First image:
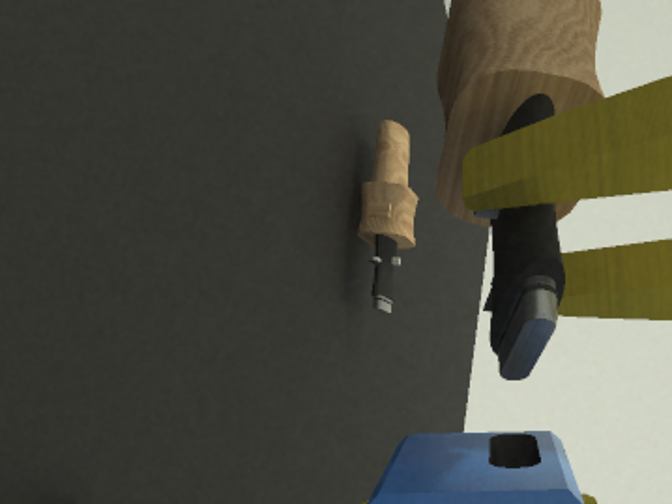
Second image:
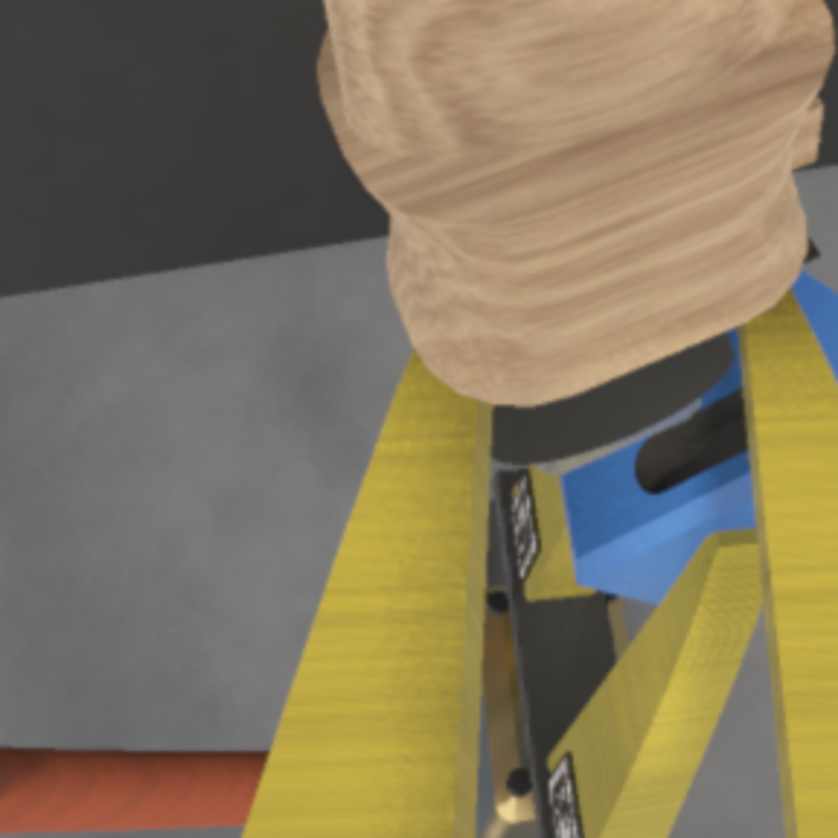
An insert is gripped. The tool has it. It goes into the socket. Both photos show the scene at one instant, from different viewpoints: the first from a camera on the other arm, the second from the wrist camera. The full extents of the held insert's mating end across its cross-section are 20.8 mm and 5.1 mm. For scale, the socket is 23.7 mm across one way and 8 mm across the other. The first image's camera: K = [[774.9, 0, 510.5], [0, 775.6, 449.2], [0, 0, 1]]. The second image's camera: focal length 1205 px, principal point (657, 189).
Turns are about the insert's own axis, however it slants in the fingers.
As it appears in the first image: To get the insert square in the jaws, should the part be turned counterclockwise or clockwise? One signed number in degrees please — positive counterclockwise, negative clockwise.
23
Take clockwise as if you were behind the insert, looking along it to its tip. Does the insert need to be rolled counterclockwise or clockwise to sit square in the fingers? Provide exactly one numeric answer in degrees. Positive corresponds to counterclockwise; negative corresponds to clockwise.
-23
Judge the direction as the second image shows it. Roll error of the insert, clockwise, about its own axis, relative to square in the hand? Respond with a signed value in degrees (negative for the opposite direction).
-23
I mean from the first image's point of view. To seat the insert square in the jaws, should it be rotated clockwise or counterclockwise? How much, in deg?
23 degrees counterclockwise
